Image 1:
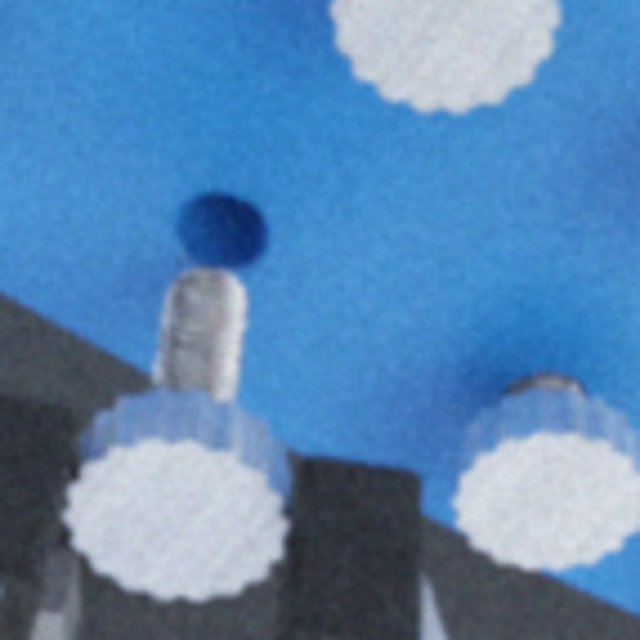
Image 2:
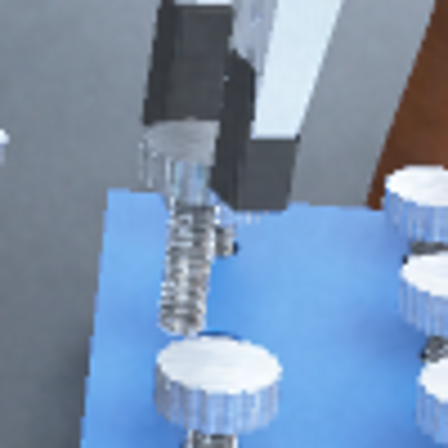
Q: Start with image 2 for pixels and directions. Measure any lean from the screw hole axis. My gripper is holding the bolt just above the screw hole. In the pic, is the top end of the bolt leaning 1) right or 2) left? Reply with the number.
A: 1
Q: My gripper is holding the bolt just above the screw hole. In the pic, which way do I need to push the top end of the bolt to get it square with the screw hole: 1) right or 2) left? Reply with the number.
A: 2
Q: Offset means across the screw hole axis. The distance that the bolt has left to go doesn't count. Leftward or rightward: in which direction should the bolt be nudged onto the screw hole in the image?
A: Rightward
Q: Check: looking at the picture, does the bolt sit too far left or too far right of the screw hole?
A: Too far left
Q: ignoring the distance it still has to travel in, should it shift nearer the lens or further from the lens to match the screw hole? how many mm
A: further from the lens, 1.7 mm
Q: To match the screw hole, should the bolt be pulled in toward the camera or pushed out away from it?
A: Pushed out
